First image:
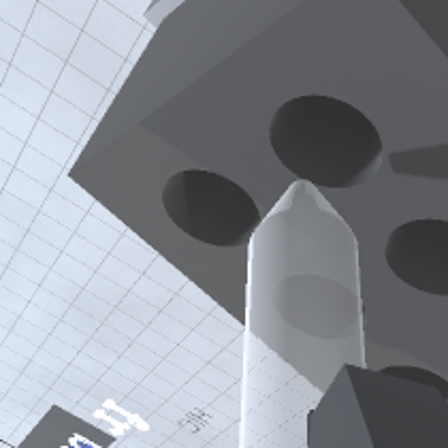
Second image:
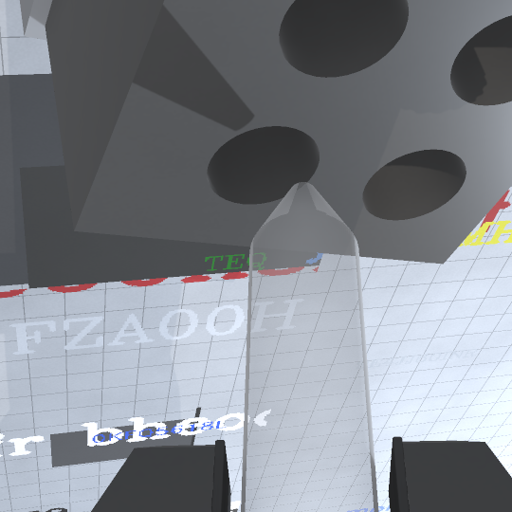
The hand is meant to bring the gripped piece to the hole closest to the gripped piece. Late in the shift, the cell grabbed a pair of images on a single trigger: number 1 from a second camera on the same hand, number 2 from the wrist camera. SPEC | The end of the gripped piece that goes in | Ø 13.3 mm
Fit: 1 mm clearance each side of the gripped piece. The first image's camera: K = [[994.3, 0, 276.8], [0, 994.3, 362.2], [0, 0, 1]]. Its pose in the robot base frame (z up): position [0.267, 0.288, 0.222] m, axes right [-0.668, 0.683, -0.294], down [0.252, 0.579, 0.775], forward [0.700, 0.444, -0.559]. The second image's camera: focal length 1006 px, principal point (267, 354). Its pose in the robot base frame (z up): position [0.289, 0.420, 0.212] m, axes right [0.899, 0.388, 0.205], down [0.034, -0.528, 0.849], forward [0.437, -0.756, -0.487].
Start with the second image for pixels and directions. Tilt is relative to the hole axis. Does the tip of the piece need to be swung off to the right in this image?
No.
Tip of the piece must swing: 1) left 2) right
1
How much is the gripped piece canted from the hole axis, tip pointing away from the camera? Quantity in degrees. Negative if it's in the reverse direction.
+15
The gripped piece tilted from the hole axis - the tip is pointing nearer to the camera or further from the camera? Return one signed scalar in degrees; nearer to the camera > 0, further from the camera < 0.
-15
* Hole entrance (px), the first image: (325, 143)
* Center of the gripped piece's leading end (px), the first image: (302, 190)
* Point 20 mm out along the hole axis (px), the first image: (280, 254)
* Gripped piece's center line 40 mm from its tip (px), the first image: (304, 431)
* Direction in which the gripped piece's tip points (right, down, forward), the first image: [0.01, -0.74, 0.68]
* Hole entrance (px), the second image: (263, 167)
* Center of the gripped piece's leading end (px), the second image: (302, 192)
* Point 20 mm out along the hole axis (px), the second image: (296, 291)
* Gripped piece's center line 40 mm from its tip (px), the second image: (307, 436)
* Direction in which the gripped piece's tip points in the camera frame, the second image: [0.01, -0.74, 0.68]
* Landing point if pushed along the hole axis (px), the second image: (294, 162)
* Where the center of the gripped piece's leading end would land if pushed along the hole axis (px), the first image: (313, 163)
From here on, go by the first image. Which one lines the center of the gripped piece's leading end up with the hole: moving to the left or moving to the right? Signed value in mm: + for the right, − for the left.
+0.4
